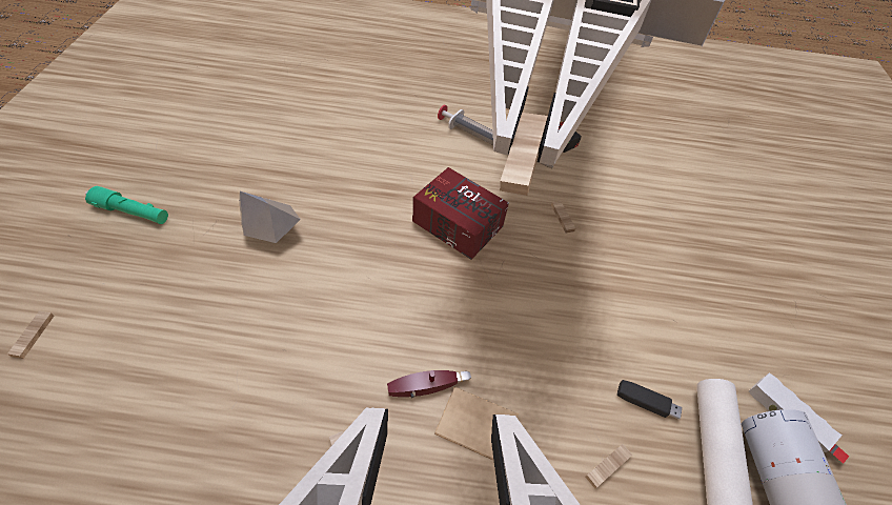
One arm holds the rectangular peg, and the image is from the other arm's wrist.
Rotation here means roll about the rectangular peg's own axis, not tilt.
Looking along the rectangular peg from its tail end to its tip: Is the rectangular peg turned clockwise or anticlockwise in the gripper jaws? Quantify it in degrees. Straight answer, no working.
clockwise, 7°
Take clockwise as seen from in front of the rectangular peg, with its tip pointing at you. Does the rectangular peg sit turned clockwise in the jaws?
no
